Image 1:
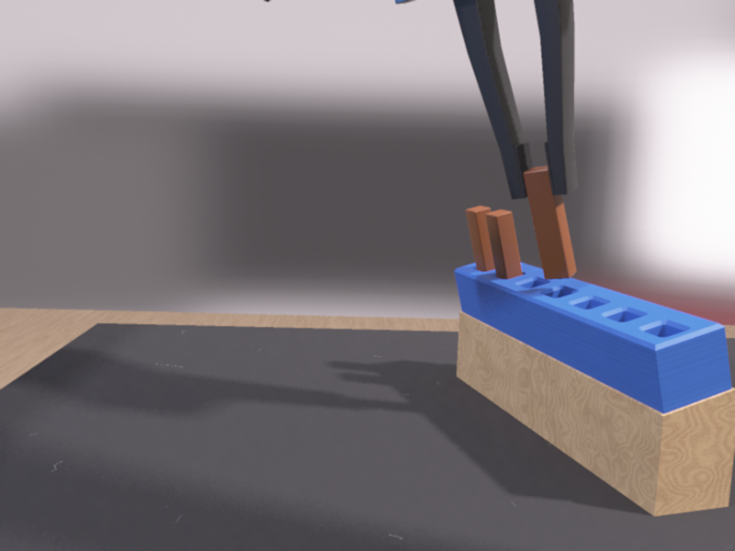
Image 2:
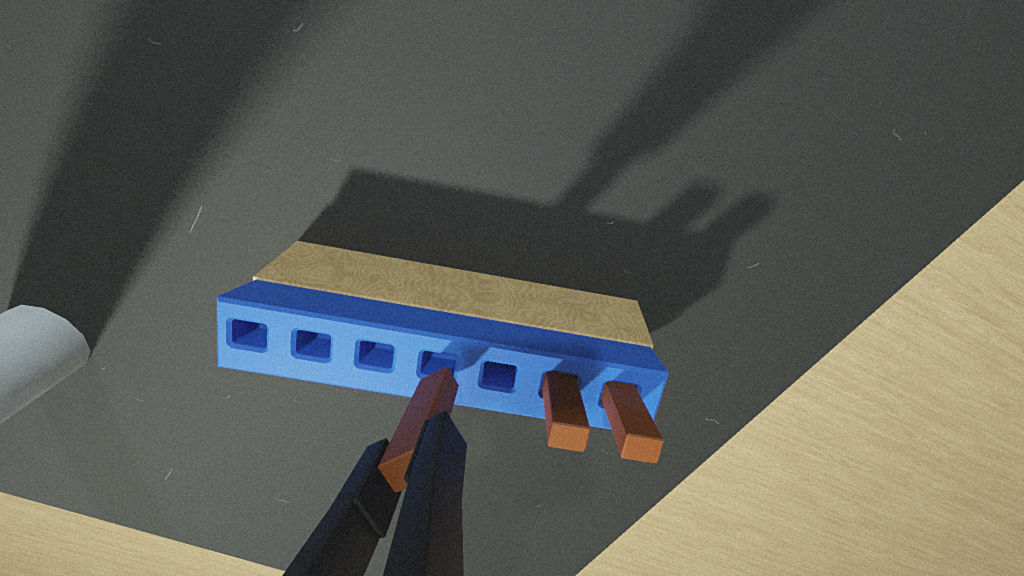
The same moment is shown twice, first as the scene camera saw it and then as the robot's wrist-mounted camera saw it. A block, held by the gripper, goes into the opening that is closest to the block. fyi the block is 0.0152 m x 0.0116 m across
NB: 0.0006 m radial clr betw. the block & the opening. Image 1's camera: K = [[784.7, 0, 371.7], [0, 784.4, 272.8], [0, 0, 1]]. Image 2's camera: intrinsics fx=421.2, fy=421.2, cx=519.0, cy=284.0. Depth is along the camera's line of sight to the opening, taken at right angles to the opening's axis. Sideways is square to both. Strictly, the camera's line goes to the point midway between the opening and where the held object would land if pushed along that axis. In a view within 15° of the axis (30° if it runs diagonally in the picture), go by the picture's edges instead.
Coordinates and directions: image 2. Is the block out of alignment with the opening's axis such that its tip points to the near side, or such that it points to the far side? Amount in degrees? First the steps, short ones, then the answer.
Tip at (439, 382)
50 mm back along its center line: (414, 449)
If it were straight, that would be at (413, 453)
The difference has a component of 4.4 px to the near side
At about 2.44 px/mm, that's 4.4 / 2.44 = 1.8 mm
Its back end leans asin(1.8 / 50) = 2° that way, so its tip points to the far side
Final answer: Far side, 2°

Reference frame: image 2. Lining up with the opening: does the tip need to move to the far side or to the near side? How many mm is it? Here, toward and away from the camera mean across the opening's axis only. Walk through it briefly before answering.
Image 2: tip at (439, 382), opening at (437, 366)
Image 1: tip at (560, 276), opening at (559, 291)
Let g be the gap along the axis, d the offset away from image 2's camera, and s the offset to the right in image 2
s ≈ 3.6 mm
In image 2 it looks 6.6 mm out along the axis: 0.48 g + 0.88 d - 0.02 s = 6.6
In image 1 it looks 8.5 mm out along the axis: 0.96 g + 0.08 d + 0.28 s = 8.5
Solving: g = 7.5 mm, d = 3.5 mm
Final answer: Near side, 3.5 mm

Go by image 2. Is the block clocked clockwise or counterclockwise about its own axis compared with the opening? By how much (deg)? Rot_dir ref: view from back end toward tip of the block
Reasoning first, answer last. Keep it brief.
Across its tip, its midline runs from (434, 373) to (445, 391)
Matched to the opening, that would run from (441, 372) to (438, 392)
So it's rolled about 37° counterclockwise
Final answer: Counterclockwise, 37°
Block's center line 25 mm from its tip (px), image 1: (552, 233)
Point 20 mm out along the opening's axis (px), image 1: (553, 257)
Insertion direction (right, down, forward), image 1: [0.21, 0.95, 0.23]
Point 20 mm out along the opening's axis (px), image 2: (429, 387)
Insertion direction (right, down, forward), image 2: [0.00, -0.27, 0.96]
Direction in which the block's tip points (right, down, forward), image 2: [-0.01, -0.24, 0.97]
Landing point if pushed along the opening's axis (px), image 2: (442, 375)
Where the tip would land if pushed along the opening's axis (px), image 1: (562, 288)

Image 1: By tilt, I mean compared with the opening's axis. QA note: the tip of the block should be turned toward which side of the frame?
Left

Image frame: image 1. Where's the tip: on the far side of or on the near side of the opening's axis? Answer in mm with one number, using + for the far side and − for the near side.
4.5

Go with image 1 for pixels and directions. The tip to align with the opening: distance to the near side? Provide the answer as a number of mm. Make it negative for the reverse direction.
4.5
